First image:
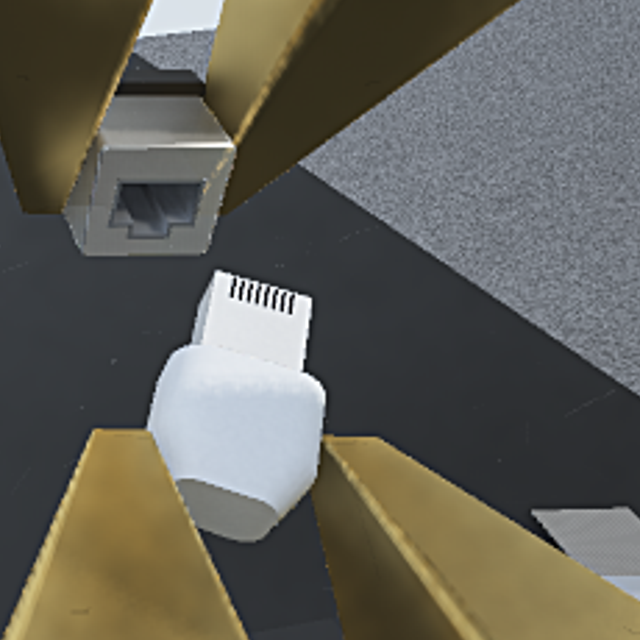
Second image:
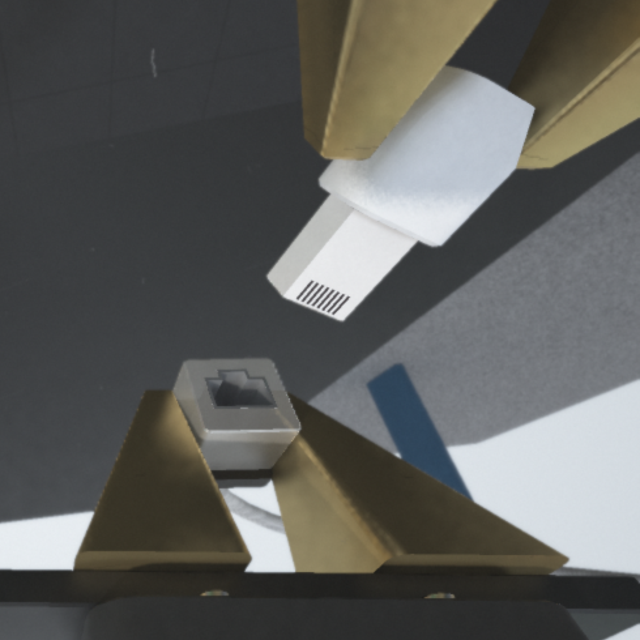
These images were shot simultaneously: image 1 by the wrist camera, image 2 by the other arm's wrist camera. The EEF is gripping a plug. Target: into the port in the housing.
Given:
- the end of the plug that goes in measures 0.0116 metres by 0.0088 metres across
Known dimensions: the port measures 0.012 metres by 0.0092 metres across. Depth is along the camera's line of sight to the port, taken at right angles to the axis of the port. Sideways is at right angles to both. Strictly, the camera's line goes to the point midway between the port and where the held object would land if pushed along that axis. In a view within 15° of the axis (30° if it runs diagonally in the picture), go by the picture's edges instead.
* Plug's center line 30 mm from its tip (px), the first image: [220, 490]
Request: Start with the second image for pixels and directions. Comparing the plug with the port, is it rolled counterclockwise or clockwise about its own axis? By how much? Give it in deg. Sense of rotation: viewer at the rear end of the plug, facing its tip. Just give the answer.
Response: Clockwise, 4°
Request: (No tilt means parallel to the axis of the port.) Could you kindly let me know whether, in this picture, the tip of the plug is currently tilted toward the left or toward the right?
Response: The tip is tilted toward the left.
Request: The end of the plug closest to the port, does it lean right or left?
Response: It leans left.
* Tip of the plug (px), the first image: [254, 300]
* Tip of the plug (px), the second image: [303, 299]
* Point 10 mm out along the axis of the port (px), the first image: [176, 239]
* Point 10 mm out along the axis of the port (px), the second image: [256, 362]
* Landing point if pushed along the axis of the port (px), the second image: [237, 413]
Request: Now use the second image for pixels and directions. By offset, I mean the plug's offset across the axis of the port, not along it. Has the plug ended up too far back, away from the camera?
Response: No
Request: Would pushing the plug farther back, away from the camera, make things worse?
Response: No
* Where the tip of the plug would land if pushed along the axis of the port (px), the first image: [178, 171]
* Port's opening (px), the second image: [240, 392]
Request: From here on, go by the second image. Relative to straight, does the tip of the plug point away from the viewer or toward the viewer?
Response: toward
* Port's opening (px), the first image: [156, 203]
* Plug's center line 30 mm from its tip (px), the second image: [465, 109]
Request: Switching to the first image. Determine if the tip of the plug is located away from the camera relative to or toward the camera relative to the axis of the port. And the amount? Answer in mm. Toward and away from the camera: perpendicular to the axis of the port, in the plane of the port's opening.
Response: Toward, 3.2 mm
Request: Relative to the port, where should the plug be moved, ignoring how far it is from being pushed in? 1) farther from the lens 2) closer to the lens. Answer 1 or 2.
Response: 1
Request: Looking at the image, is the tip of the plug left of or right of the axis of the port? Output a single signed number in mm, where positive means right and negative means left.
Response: 4.8
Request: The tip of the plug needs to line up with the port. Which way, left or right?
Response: Left
